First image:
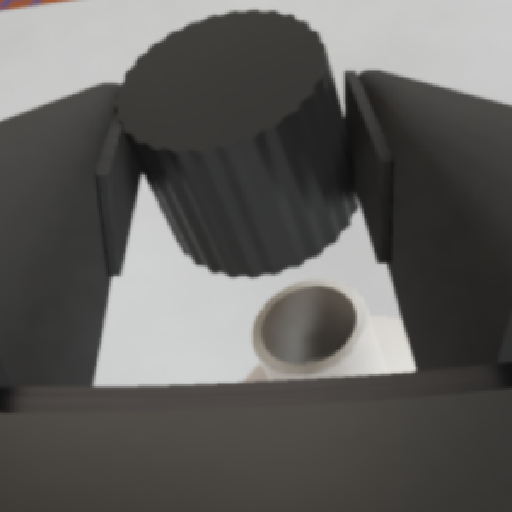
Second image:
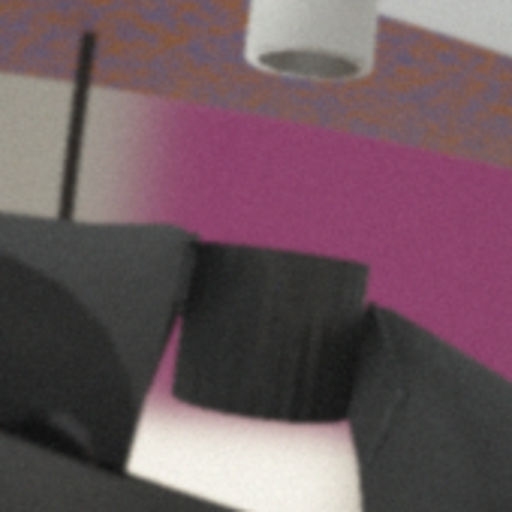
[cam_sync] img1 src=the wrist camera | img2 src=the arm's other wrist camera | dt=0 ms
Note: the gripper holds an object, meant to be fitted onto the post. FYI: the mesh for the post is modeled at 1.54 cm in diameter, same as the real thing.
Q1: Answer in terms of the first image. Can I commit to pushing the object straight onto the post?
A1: Not yet. Tilt the object's rear end 2° away from the viewer, pivoting on its leading end. Move the object 0.8 mm to the left. Then push it straight on.
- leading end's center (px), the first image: (265, 201)
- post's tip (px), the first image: (308, 324)
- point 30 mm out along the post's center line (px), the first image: (238, 154)
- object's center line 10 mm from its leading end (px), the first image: (240, 135)
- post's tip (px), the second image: (308, 64)
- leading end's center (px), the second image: (280, 253)
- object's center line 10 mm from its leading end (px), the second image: (269, 337)
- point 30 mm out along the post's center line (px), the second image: (281, 312)
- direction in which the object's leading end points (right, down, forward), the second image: [0.13, -0.99, -0.02]
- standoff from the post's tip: 23.0 mm
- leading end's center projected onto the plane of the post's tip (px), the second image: (301, 62)
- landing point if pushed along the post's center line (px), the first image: (315, 325)
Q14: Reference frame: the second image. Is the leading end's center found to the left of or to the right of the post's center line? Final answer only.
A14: left
